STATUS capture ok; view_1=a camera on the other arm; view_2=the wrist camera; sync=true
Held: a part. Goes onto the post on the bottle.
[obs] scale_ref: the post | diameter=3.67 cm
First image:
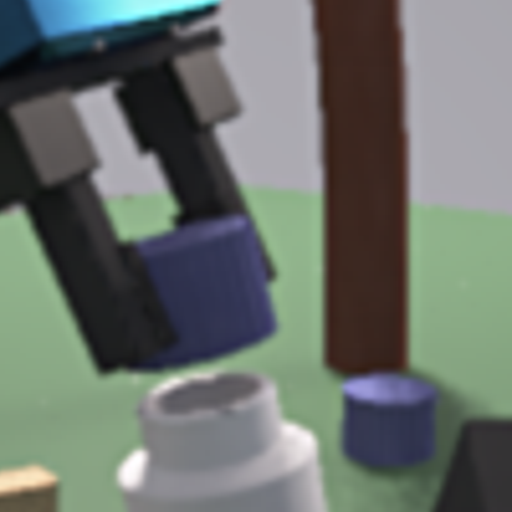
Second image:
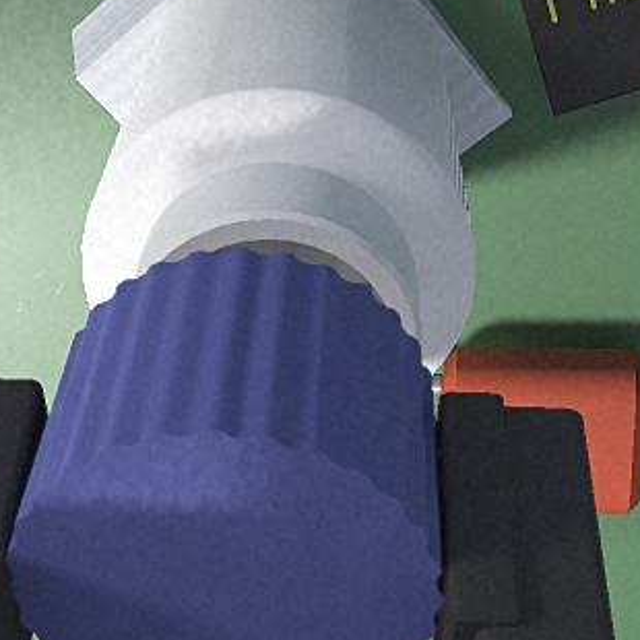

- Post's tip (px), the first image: [204, 393]
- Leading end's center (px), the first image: [200, 347]
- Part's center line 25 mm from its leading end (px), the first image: [175, 254]
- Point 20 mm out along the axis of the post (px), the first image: [190, 319]
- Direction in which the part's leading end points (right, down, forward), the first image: [0.26, 0.94, 0.23]
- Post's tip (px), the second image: [272, 350]
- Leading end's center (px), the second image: [249, 403]
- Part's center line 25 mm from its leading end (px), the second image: [229, 565]
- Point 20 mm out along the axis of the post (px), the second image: [263, 447]
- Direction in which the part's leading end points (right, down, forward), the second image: [0.03, -0.63, 0.78]
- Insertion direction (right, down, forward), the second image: [0.01, -0.55, 0.83]
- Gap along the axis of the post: 11.9 mm
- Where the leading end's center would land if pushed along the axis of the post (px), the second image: [255, 348]
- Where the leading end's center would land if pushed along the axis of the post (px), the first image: [208, 390]
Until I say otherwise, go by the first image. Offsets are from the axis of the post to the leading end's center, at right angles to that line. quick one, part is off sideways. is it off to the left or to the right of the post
to the right
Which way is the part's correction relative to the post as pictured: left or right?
Left
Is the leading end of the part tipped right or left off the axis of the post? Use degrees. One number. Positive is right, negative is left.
4
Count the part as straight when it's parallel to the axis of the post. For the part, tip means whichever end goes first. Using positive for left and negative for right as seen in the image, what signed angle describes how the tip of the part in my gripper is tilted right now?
-4°
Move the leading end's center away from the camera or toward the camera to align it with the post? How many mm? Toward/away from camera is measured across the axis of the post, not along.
Toward, 1.6 mm
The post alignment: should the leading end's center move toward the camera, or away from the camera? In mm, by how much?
Toward, 1.6 mm
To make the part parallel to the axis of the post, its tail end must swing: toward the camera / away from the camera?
Toward
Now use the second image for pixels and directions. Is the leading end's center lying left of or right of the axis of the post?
Left
